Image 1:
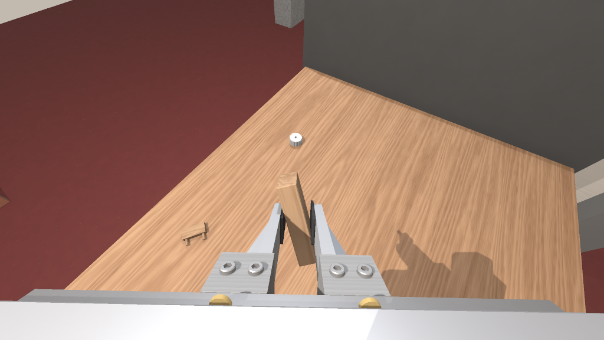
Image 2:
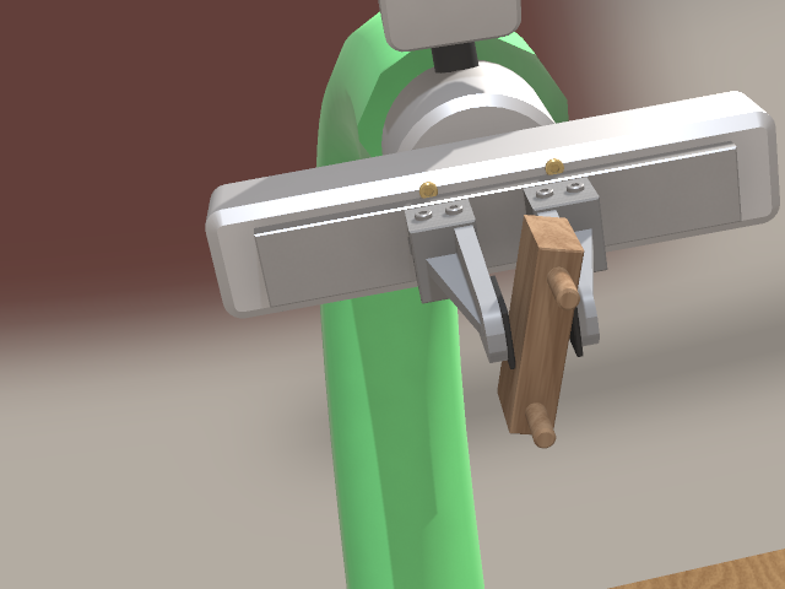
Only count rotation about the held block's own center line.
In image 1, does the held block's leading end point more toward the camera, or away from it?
Away
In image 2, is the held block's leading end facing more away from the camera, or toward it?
Toward
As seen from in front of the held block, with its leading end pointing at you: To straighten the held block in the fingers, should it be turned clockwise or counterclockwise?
Counterclockwise
